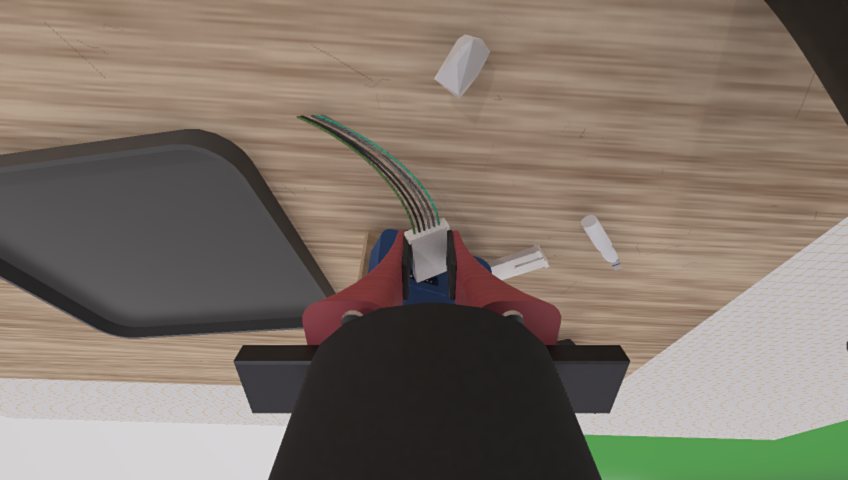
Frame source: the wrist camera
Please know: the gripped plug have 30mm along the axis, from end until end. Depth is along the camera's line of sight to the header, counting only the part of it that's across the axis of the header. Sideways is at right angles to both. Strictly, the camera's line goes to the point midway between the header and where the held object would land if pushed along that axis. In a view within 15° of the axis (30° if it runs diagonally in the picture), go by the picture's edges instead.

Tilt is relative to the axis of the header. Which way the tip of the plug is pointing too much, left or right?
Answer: It points too much to the right.

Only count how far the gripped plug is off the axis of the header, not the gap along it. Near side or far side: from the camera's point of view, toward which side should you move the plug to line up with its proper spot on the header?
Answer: Near side

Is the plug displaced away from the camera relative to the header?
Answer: Yes

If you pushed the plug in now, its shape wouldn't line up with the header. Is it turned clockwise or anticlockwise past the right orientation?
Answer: It's turned anticlockwise past it.

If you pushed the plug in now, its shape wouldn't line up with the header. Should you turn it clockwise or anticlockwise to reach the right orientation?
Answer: Turn it clockwise.

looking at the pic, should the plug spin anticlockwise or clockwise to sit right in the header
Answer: clockwise

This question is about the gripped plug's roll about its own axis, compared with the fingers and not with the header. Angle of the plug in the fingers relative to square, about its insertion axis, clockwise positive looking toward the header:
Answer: -23°

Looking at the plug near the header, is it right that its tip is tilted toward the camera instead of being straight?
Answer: No

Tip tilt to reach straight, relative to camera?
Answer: 18° toward the camera.

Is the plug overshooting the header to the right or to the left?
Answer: right
